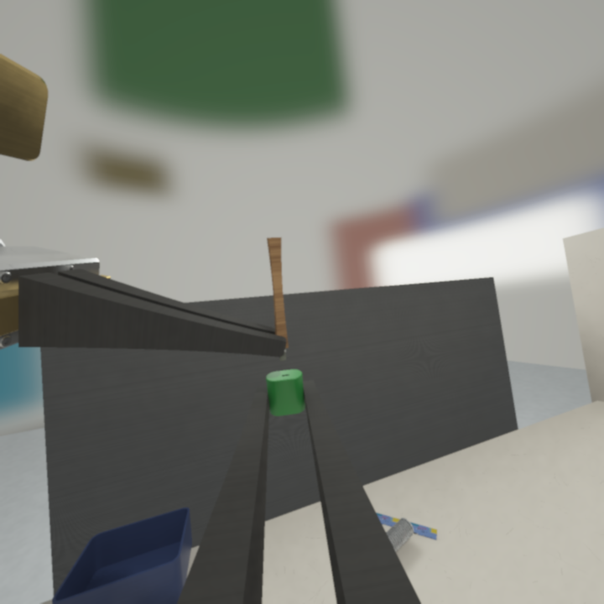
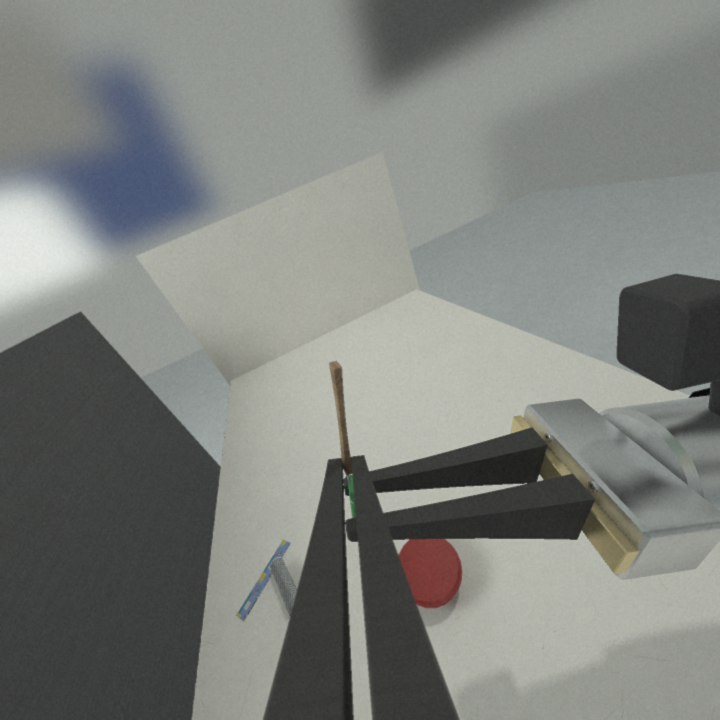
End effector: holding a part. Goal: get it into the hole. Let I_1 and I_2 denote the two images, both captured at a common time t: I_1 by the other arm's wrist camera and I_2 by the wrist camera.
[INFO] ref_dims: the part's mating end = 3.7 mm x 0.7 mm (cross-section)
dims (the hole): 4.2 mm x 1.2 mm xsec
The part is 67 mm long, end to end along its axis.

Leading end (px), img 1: (282, 360)
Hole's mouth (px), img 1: (285, 375)
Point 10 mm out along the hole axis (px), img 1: (283, 358)
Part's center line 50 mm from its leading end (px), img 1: (276, 271)
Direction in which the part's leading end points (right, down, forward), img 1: [0.05, 0.97, 0.23]
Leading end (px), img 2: (348, 480)
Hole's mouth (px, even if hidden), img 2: (360, 486)
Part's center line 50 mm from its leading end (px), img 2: (339, 399)
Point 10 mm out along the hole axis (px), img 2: (358, 473)
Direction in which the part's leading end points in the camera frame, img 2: [0.07, 0.89, 0.46]
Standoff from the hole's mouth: 6.4 mm
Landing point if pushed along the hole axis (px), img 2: (349, 489)
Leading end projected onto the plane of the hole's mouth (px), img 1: (284, 370)
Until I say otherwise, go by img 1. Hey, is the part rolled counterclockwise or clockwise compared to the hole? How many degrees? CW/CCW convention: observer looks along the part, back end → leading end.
Unclear from this view: somewhere between 1° counterclockwise and 35° counterclockwise. A closer look or another angle would help.
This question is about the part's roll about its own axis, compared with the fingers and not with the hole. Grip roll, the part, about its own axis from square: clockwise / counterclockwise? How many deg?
Can't tell exactly from this view: somewhere between 5° counterclockwise and 40° counterclockwise. A closer look or another angle would help.
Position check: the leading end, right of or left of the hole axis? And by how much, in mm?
Left, 0.5 mm
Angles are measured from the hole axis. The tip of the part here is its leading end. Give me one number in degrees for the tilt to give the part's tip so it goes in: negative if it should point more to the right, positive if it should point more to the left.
-2°
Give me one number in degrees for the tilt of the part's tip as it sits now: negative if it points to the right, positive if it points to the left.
+2°
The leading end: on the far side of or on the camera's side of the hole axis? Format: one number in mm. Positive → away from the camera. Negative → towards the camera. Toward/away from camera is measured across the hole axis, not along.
5.5
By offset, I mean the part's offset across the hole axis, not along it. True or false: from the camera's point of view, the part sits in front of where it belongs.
False
